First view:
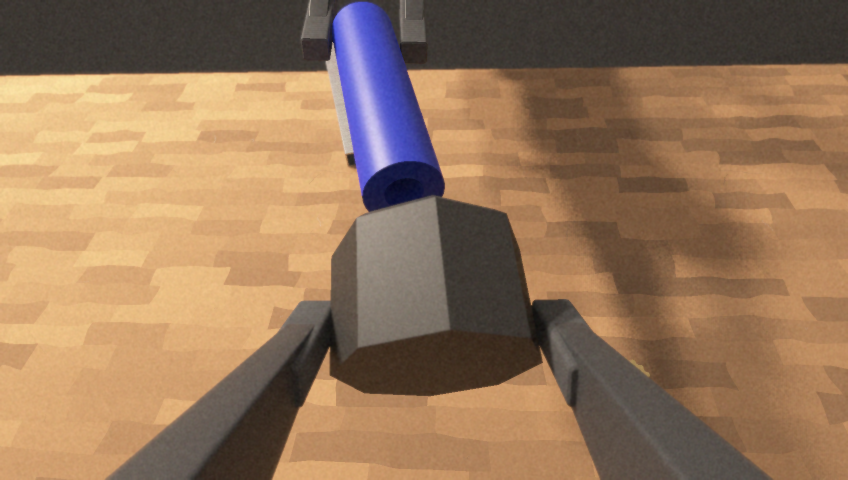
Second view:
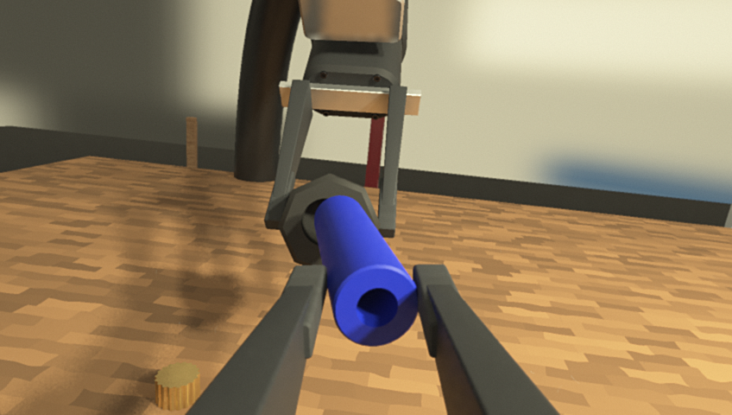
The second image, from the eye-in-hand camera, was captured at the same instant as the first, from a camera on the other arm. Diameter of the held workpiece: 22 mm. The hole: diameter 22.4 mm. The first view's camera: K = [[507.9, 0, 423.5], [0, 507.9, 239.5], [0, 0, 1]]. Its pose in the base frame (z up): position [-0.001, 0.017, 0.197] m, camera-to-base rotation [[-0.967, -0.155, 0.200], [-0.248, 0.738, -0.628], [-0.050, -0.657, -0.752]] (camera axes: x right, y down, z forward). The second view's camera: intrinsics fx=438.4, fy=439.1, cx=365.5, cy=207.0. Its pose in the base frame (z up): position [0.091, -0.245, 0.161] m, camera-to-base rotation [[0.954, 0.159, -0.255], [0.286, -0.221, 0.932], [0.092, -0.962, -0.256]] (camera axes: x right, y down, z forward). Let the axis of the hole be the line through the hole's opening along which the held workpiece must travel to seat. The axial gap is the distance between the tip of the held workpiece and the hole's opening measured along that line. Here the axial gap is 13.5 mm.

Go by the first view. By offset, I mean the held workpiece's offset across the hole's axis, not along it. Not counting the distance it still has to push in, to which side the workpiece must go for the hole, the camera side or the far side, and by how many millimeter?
To the far side, 3.0 mm.

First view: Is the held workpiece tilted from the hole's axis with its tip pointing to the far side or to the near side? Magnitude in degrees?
near side, 7.9°

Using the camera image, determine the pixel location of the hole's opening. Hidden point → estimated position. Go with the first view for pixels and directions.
(433, 241)

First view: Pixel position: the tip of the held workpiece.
(404, 193)

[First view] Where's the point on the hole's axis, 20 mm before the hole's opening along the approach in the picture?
(426, 178)

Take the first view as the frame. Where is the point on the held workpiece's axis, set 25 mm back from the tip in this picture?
(388, 132)

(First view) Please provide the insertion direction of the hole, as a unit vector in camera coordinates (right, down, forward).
[0.08, 0.86, -0.51]

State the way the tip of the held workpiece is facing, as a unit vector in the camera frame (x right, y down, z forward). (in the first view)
[0.21, 0.76, -0.62]

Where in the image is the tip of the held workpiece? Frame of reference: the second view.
(339, 220)

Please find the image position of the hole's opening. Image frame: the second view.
(325, 222)

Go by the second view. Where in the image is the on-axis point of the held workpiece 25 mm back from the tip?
(347, 237)

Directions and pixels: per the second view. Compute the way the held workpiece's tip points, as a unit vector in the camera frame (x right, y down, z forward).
[-0.17, -0.23, 0.96]

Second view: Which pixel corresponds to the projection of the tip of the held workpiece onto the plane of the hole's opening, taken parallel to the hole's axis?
(340, 217)

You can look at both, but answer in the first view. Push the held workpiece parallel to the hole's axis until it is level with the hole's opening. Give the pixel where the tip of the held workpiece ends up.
(407, 237)

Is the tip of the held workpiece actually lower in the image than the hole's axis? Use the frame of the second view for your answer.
no

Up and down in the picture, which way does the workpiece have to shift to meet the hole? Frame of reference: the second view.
Down

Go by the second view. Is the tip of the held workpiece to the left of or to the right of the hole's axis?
right
